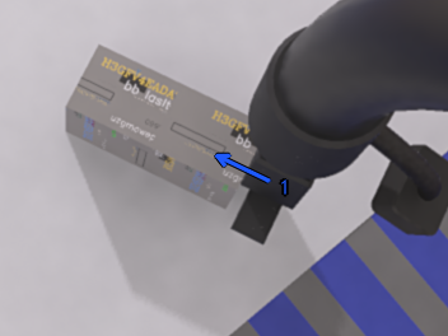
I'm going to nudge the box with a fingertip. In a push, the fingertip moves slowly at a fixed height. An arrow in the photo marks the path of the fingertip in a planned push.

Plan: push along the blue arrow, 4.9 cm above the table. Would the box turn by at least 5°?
No
